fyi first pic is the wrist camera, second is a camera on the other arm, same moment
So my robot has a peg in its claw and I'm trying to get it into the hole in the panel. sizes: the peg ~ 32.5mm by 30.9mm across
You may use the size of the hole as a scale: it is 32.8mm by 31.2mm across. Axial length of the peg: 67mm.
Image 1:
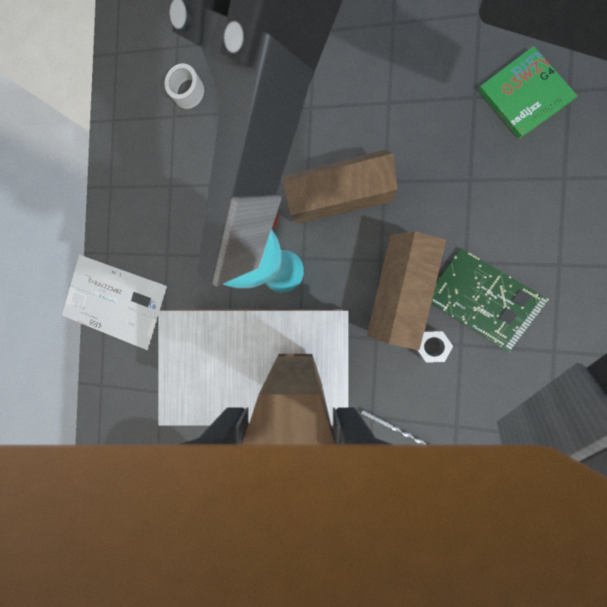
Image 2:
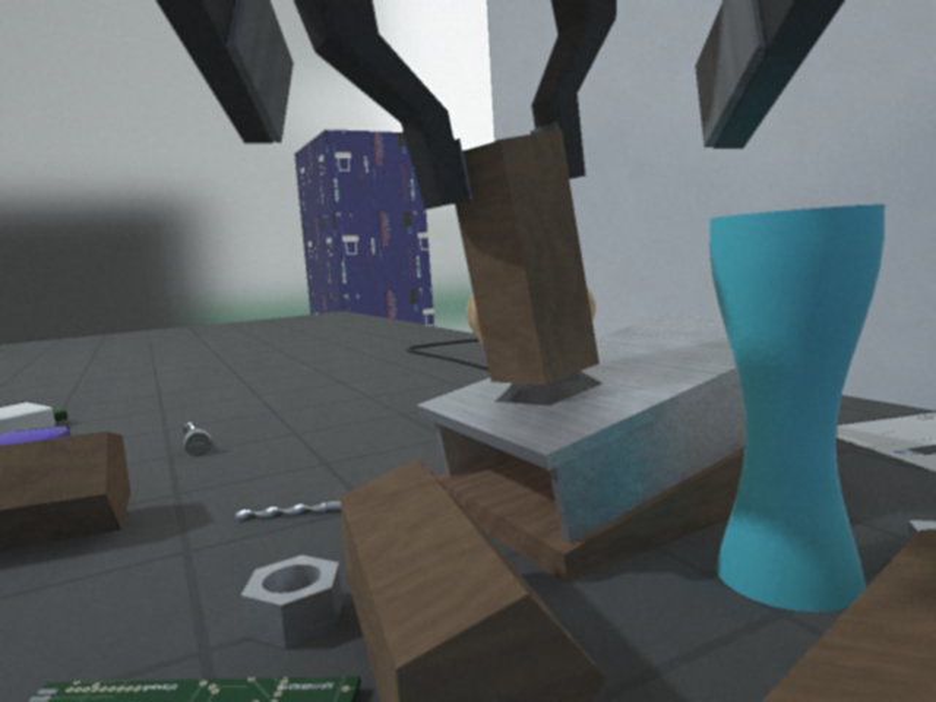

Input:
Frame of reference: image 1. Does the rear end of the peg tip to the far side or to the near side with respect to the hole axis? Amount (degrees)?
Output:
0.0°
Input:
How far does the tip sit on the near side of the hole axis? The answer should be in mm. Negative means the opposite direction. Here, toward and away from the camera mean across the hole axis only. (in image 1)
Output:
0.0
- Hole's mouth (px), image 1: (295, 377)
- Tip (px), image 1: (294, 380)
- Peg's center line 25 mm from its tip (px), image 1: (293, 394)
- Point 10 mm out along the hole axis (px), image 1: (294, 382)
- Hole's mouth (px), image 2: (547, 387)
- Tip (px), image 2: (544, 368)
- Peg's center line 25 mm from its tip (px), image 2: (529, 288)
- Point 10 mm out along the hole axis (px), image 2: (542, 356)
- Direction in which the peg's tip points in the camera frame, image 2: [0.20, 0.95, 0.23]
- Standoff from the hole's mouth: 6.2 mm
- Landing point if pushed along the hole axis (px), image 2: (547, 387)
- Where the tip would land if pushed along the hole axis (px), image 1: (295, 377)
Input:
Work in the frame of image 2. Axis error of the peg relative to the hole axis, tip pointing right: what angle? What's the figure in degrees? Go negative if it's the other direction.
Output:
0.1
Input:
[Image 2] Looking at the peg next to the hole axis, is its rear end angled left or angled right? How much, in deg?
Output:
0.1° left
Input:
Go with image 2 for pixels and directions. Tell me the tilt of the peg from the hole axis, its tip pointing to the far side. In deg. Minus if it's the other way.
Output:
0.0
